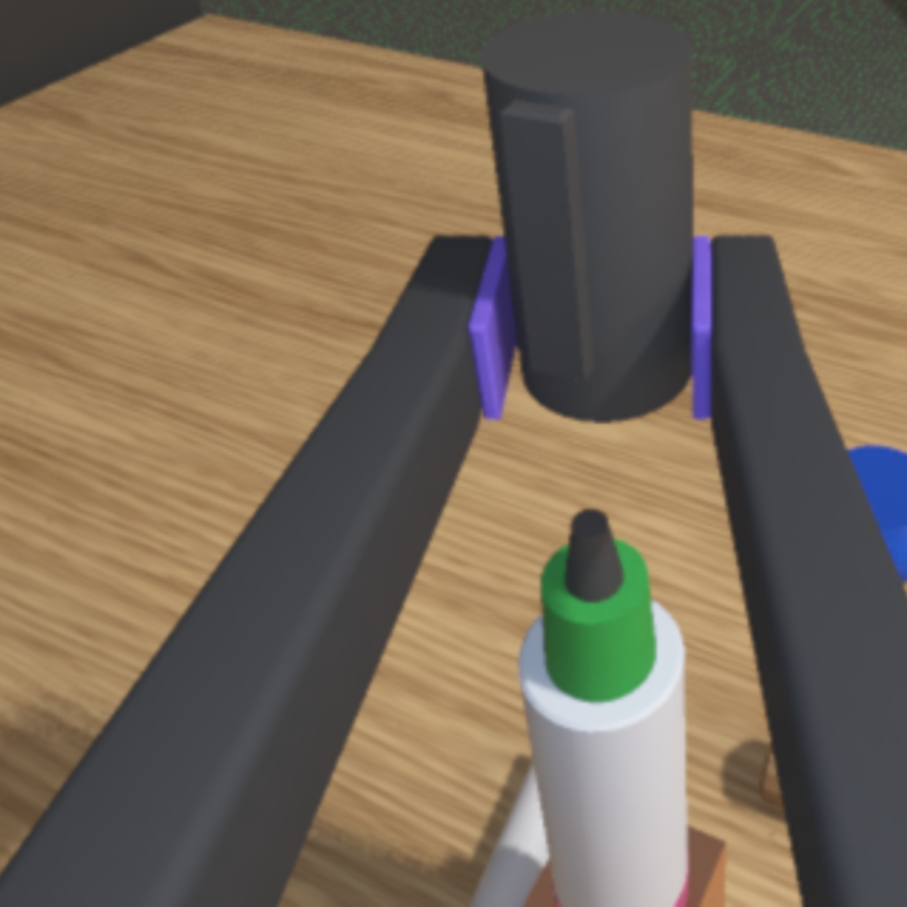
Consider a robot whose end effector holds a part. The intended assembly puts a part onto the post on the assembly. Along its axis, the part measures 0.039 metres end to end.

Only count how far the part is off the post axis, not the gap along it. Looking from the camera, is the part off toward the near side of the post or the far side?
Far side
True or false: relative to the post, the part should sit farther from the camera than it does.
False
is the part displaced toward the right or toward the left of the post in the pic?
toward the right
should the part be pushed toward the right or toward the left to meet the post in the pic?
toward the left
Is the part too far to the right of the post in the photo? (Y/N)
Y
